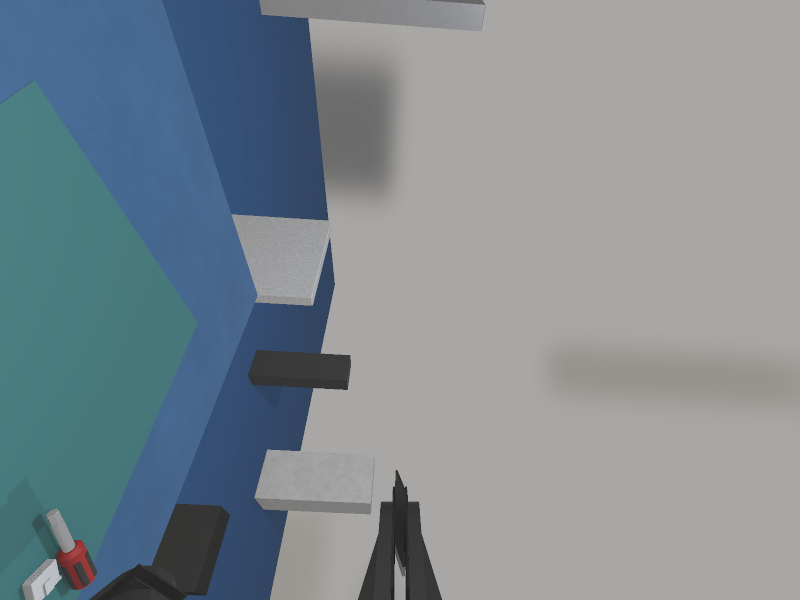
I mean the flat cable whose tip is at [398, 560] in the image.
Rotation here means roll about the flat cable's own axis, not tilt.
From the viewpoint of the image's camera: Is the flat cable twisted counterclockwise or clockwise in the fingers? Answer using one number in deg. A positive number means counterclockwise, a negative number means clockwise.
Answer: +16.8

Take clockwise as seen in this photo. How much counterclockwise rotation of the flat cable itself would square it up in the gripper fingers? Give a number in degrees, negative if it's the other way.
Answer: -16.8

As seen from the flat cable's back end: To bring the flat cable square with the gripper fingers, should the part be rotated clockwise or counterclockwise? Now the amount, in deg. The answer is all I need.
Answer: Clockwise, 16.8 degrees

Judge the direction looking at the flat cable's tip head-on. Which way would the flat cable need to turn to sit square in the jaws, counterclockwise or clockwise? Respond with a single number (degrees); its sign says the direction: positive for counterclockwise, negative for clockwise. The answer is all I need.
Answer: +16.8
